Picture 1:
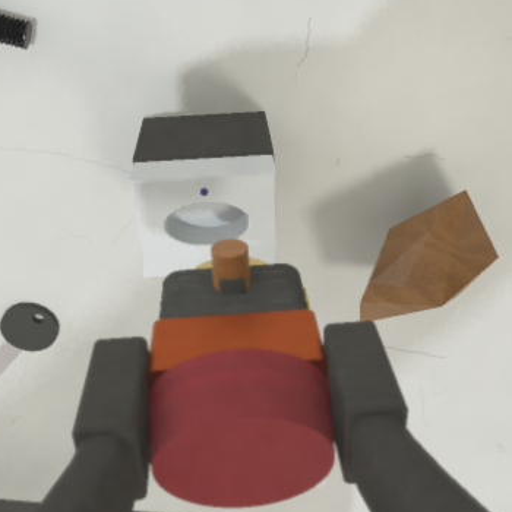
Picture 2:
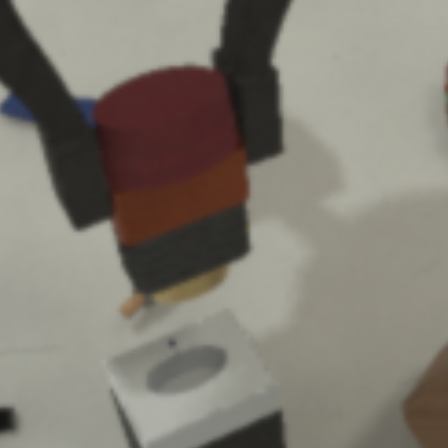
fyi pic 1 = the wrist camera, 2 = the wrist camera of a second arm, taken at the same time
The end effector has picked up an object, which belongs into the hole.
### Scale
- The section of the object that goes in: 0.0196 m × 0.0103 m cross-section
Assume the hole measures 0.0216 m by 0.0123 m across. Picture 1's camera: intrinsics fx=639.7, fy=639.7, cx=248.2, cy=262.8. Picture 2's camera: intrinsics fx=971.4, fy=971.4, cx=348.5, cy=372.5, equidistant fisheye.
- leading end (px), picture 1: (231,276)
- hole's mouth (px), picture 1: (207,224)
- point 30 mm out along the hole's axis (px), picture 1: (206,292)
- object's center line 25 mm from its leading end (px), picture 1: (236,347)
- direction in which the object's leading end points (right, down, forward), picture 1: [-0.06, -0.50, 0.86]
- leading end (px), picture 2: (190,283)
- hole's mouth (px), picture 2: (186,369)
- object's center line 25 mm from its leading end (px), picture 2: (176,202)
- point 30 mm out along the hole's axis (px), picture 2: (170,290)
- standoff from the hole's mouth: 27.3 mm
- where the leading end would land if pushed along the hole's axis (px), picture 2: (203,355)
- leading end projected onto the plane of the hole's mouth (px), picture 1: (228,216)

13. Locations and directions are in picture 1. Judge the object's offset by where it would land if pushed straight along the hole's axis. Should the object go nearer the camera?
No

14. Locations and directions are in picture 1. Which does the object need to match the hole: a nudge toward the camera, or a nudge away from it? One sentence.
It needs a nudge away from the camera.

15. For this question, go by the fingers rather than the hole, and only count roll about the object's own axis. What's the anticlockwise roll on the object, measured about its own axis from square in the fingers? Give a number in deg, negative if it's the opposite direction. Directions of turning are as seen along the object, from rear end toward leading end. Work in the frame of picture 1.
0

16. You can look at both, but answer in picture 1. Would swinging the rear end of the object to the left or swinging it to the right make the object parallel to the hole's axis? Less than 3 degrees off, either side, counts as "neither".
neither

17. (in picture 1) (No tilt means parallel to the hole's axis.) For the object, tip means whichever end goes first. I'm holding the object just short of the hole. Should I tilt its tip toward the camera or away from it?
Toward the camera.

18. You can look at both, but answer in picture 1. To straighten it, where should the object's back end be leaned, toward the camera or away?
It should be leaned away from the camera.

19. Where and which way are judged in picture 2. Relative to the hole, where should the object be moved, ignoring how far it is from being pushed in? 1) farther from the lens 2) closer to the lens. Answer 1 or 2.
2

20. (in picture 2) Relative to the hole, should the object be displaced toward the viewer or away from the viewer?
Toward the viewer

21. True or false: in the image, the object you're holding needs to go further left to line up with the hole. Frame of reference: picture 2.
True

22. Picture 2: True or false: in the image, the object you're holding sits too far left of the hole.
False
